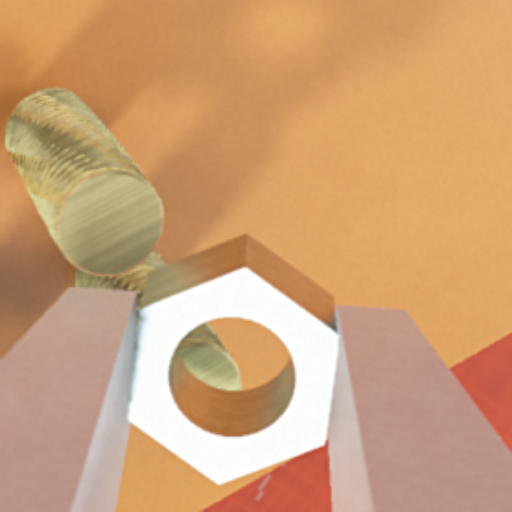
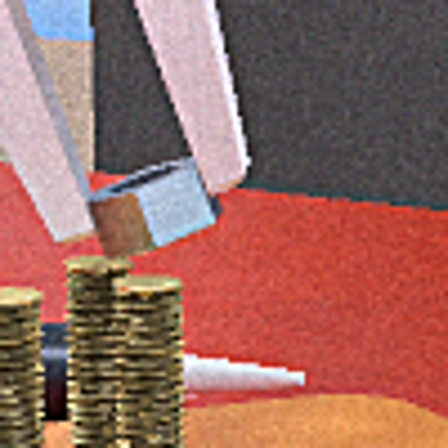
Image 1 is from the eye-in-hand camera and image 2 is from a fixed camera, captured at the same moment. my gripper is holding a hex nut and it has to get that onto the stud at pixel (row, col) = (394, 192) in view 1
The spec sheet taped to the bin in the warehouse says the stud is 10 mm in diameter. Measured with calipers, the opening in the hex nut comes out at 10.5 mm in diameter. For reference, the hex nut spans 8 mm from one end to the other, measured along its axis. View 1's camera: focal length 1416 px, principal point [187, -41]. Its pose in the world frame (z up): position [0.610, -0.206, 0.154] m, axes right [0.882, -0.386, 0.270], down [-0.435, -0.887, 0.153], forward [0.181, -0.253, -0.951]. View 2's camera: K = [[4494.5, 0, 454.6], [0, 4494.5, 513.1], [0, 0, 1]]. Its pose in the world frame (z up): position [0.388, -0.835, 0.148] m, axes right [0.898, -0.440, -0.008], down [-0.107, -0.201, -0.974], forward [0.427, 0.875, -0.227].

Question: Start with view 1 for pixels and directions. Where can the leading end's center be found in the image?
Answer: [234, 333]
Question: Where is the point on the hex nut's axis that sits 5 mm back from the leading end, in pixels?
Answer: [232, 358]
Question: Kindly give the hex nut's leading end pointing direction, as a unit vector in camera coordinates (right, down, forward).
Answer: [0.06, -0.16, 0.99]
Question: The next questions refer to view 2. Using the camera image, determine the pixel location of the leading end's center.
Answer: [165, 236]
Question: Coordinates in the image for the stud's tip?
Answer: [147, 280]
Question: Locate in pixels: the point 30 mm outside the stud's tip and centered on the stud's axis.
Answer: [142, 61]
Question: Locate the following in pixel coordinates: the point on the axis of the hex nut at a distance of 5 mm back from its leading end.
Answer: [153, 202]
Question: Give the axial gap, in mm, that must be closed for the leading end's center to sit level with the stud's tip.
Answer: 5 mm
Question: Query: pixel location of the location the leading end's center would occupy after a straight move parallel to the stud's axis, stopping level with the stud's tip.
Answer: [166, 270]
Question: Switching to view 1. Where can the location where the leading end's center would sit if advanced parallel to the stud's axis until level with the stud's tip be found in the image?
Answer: [218, 311]
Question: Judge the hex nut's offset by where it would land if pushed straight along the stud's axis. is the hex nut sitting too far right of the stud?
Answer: yes
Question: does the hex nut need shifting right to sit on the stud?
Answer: no
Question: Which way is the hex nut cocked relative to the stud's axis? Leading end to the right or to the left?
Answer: right
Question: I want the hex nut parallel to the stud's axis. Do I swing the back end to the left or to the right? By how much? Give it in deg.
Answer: 19° right
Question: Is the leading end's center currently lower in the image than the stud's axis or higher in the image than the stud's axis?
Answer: higher
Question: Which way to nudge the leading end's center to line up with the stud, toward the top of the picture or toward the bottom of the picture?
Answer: down
